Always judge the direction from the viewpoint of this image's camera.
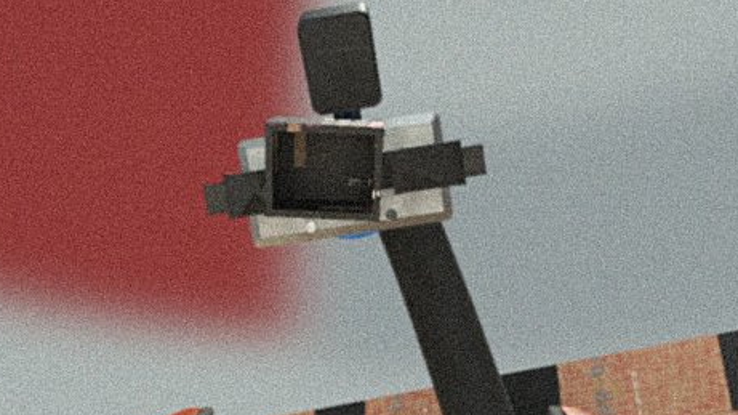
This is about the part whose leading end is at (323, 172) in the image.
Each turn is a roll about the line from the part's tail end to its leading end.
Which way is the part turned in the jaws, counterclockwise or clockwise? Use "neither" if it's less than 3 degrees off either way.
clockwise
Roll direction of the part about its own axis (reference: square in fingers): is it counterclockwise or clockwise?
clockwise
